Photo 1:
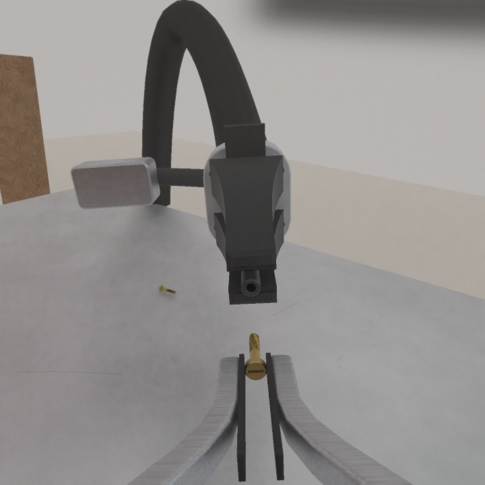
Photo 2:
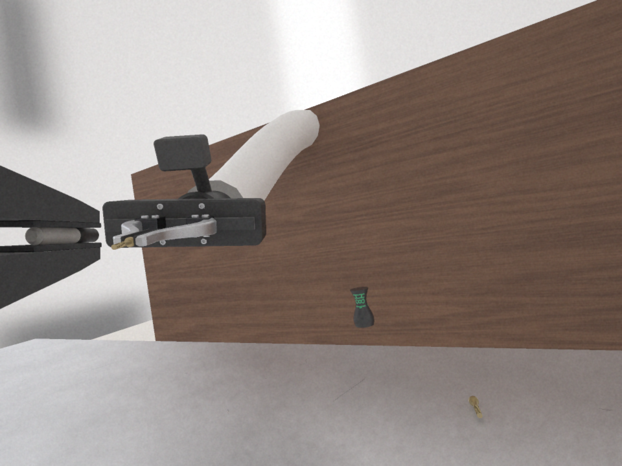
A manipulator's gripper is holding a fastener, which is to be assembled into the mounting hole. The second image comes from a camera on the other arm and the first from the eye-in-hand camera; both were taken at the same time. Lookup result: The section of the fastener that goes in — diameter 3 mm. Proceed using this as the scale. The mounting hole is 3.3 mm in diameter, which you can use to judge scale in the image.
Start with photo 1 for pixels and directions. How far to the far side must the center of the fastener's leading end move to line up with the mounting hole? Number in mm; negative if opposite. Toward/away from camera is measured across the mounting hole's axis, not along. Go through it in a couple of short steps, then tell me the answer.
Photo 1: tip at [254, 337], mounting hole at [250, 288]
Photo 2: tip at [113, 247], mounting hole at [92, 235]
Let g be the gap along the axis, d the offset away from photo 1's camera, and s the offset to the right in photo 1
s ≈ 0.3 mm
In photo 1 it looks 14.7 mm out along the axis: 0.5 g + 0.87 d = 14.7
In photo 2 it looks 6.6 mm across the axis (down is positive): 1.0 d + 0.01 s = 6.6
Solving: g = 17.9 mm, d = 6.6 mm
Final answer: -6.6
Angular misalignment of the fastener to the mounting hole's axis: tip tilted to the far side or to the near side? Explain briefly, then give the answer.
If it were straight, the fastener would be seen about 37° from end-on
It's seen about 29° from end-on
Its rear end leans 37 - 29 = 8° to the near side, so its tip points to the far side
Final answer: far side
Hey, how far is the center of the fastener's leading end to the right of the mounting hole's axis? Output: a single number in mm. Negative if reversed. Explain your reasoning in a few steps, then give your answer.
Tip at [254, 337], mounting hole at [250, 288]
Gap along the axis ≈ 18.0 mm
Pushed straight in, it lands at [252, 305]
Its miss has a component of 0.9 px right
Scale that way ≈ 2.9 px/mm
Offset = 0.9 / 2.9 = 0.3 mm
Final answer: 0.3
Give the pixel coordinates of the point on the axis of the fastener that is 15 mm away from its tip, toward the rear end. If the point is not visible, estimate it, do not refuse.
[255, 365]
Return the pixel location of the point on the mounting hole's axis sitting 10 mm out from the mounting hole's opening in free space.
[251, 304]
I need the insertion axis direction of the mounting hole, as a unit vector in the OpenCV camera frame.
[0.01, -0.38, 0.92]
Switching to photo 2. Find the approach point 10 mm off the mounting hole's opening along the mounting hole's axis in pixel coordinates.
[105, 234]
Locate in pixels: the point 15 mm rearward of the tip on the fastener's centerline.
[128, 242]
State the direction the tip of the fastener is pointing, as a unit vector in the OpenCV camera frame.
[0.03, 0.14, -0.99]
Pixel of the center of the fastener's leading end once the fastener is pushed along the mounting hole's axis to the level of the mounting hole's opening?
[92, 249]
